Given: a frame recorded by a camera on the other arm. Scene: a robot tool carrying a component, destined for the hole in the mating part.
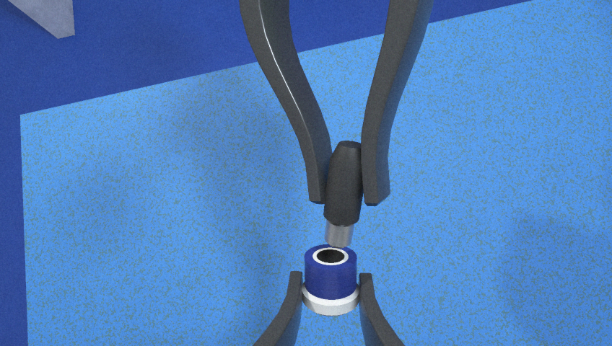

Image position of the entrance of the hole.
x=330, y=256
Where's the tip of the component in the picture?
x=337, y=242
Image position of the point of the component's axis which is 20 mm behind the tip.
x=342, y=203
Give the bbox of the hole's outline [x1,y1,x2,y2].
[316, 249, 344, 263]
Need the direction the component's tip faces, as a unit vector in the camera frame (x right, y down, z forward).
[-0.09, 0.93, 0.37]
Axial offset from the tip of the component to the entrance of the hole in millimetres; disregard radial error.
8 mm
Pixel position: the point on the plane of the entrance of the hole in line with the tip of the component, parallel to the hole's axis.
x=337, y=259
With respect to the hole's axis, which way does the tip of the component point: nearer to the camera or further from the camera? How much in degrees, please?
6° further
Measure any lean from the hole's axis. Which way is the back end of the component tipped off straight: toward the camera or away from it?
The back end is tipped toward the camera.
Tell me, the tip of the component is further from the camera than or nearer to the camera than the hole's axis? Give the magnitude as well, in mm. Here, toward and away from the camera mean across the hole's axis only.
3 mm nearer
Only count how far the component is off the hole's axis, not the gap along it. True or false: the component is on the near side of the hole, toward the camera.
True
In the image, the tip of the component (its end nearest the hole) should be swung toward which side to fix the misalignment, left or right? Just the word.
right
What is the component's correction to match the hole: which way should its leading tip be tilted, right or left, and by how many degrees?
Right, 6 degrees
